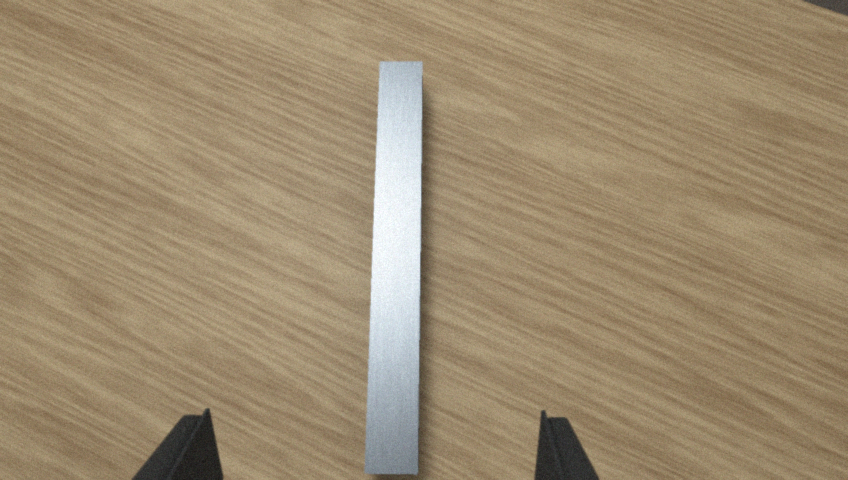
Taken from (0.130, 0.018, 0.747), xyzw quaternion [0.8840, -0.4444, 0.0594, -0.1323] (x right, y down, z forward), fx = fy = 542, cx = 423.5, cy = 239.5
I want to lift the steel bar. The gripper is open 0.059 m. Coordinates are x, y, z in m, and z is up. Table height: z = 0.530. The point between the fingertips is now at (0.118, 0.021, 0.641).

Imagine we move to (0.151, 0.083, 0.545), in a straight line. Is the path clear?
No.

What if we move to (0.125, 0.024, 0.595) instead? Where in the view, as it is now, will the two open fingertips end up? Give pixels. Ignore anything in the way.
(292, 401) and (512, 402)

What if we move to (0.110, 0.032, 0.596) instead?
(232, 432) and (455, 433)
